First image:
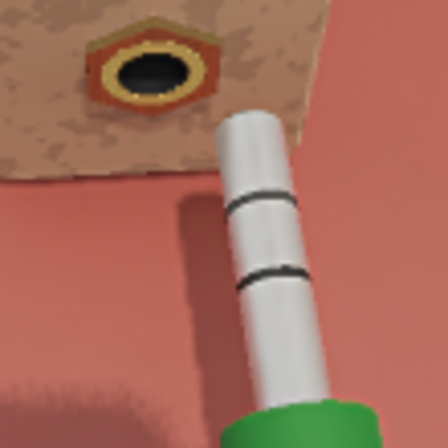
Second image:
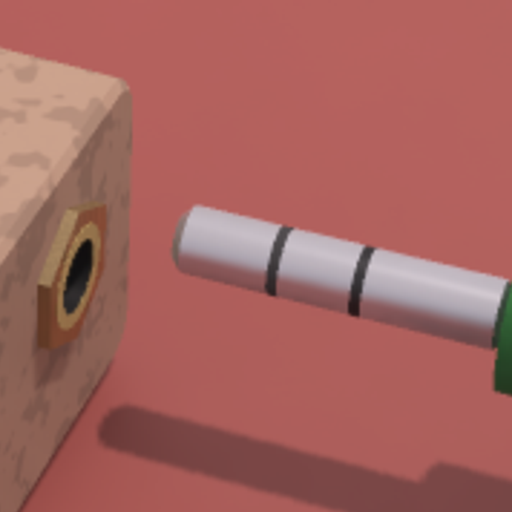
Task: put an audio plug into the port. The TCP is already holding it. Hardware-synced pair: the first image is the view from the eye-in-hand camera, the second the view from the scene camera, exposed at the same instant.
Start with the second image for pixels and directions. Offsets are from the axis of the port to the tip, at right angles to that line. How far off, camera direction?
6 mm too far from the camera.

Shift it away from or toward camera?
Toward

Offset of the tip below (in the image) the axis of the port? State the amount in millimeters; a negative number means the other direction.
-6

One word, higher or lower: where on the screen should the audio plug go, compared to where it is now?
lower

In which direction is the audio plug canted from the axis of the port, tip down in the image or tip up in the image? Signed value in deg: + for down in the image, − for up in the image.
2

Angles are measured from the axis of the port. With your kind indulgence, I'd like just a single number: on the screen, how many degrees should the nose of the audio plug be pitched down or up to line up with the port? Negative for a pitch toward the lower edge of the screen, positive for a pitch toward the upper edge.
+2°
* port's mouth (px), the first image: (153, 74)
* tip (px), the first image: (246, 122)
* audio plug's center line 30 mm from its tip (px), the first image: (298, 428)
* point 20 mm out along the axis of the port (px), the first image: (167, 261)
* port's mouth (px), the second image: (78, 276)
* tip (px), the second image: (179, 236)
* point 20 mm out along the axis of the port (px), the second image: (292, 338)
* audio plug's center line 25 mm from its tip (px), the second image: (454, 303)
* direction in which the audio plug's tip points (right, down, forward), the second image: [-0.91, -0.21, 0.36]
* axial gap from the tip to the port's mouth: 6 mm
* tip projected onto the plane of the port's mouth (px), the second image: (113, 218)
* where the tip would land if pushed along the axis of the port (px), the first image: (240, 66)
